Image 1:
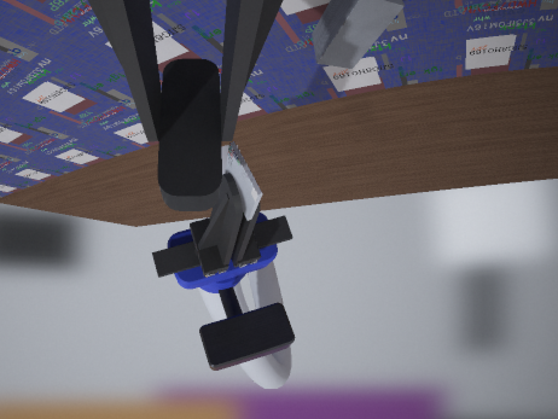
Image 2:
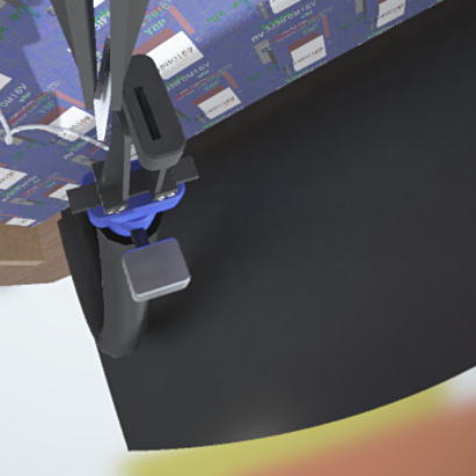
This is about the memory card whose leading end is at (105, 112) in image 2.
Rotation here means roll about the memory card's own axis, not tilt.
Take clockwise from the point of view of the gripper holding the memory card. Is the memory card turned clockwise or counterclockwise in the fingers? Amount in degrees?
8.1° clockwise
